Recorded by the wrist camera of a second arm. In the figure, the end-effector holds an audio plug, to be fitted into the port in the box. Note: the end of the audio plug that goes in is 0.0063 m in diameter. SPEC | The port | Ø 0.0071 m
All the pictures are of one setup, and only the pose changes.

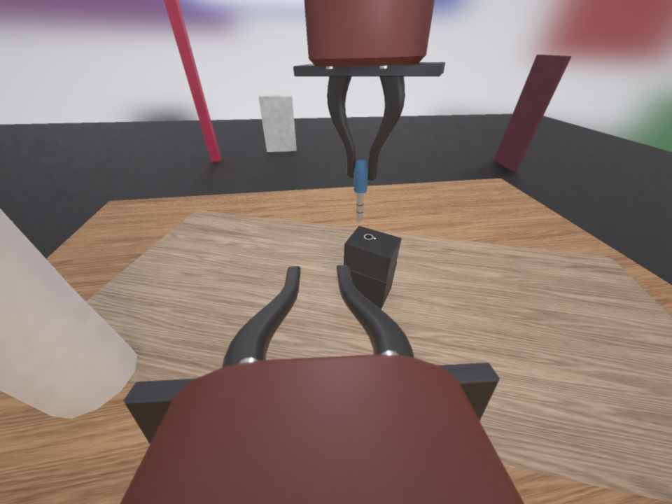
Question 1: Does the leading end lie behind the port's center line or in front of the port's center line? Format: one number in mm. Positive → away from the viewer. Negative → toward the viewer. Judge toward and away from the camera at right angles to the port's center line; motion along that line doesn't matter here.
+1.9
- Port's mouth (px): [368, 236]
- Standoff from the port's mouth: 16.7 mm

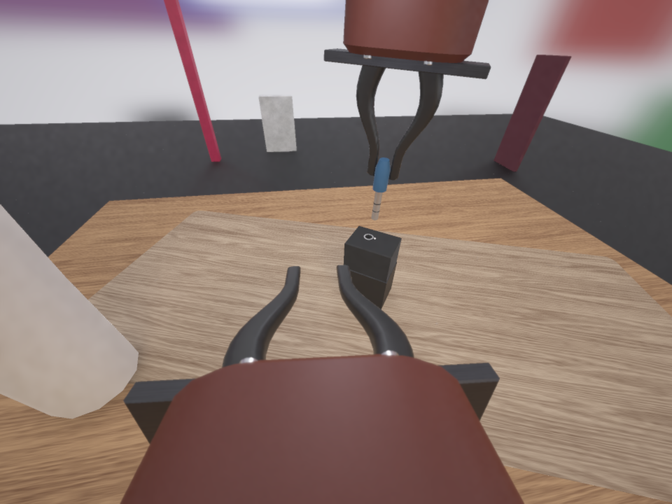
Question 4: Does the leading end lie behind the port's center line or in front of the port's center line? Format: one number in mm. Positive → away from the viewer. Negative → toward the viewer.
-1.5
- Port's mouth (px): [368, 236]
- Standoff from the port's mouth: 21.6 mm

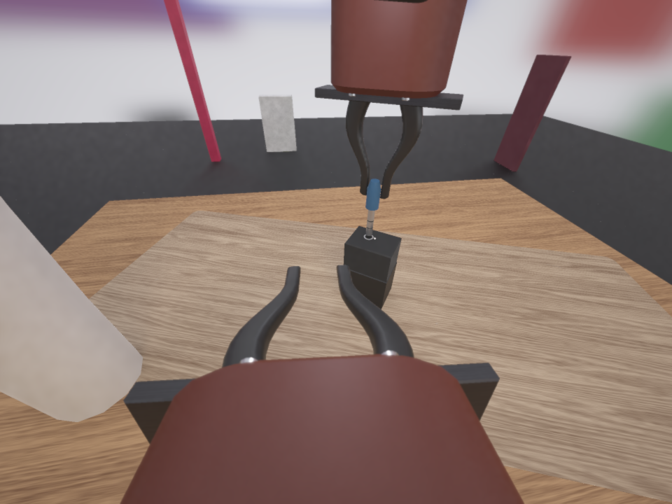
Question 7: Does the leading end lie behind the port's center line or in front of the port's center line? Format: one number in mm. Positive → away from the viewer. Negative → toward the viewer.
-0.3
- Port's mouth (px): [368, 236]
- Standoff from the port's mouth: 2.4 mm

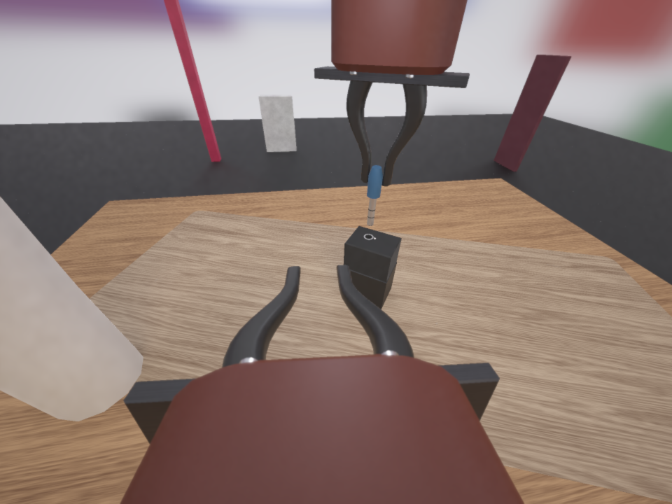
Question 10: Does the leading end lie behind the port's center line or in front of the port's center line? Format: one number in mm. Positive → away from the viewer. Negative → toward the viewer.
0.0
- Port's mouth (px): [368, 236]
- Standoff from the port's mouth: 13.8 mm

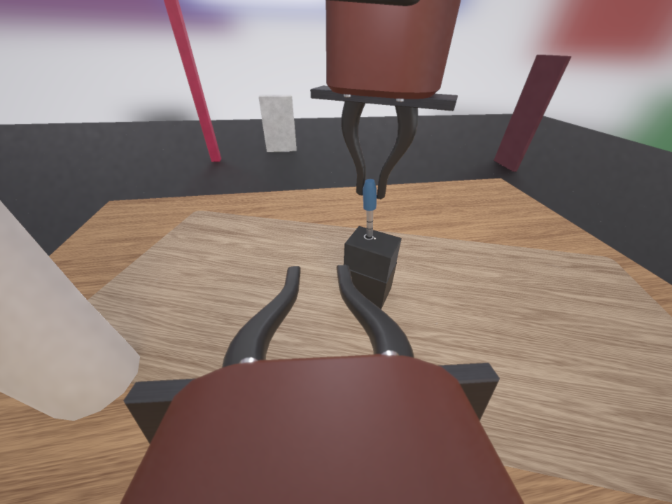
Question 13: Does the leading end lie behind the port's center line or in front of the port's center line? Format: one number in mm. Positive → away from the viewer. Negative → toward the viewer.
-0.7
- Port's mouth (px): [368, 236]
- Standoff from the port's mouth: 2.0 mm

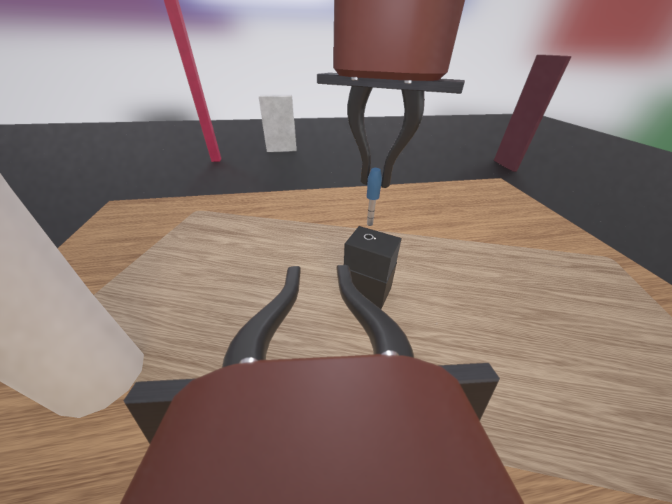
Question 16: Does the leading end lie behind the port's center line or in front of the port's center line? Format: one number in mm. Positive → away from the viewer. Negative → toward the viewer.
+6.1
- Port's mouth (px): [368, 236]
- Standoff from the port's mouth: 9.8 mm

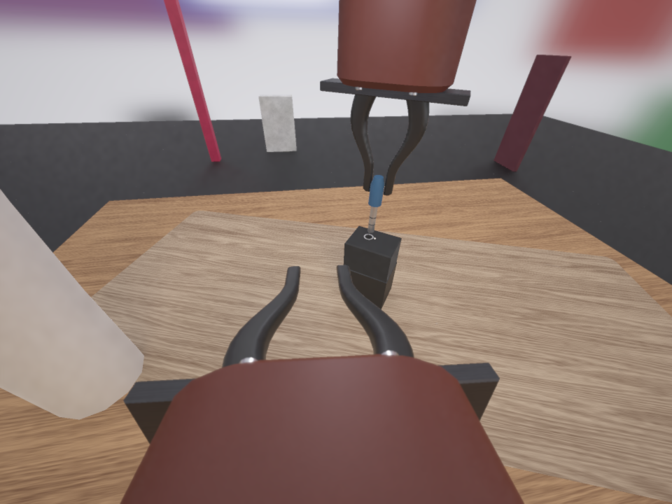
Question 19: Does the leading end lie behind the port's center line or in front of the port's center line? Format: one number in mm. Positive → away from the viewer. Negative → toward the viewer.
+0.8
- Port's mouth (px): [368, 236]
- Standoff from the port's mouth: 5.7 mm

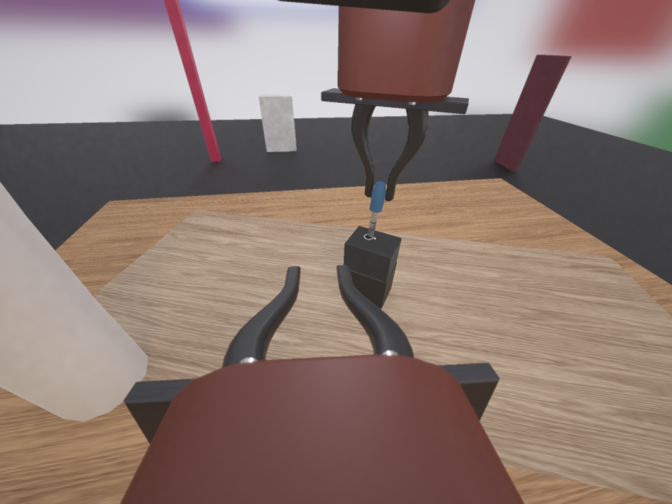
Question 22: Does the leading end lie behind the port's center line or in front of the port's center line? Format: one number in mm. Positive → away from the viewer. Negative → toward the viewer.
+1.7
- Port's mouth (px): [368, 236]
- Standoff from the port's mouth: 0.3 mm
